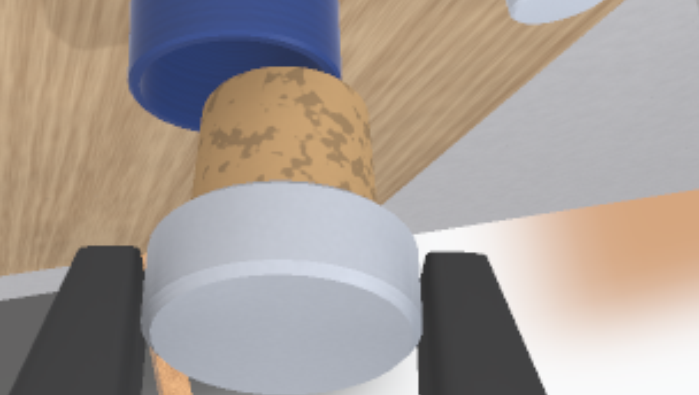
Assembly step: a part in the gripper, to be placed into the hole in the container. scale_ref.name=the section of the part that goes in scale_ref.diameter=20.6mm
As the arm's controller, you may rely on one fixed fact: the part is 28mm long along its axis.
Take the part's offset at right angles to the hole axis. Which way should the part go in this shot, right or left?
It should go left.
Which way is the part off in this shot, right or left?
It's off to the right.
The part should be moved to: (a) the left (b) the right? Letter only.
a
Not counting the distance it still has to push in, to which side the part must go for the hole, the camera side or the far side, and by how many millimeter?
To the camera side, 3.9 mm.
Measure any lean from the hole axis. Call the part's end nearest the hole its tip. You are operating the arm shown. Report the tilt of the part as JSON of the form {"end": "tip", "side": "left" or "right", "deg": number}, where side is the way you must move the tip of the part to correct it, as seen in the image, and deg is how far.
{"end": "tip", "side": "left", "deg": 2.1}
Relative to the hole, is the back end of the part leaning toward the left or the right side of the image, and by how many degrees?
Toward the left side, 2.1 degrees
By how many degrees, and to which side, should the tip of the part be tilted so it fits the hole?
2.1° to the left
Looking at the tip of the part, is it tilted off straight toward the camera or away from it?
Away
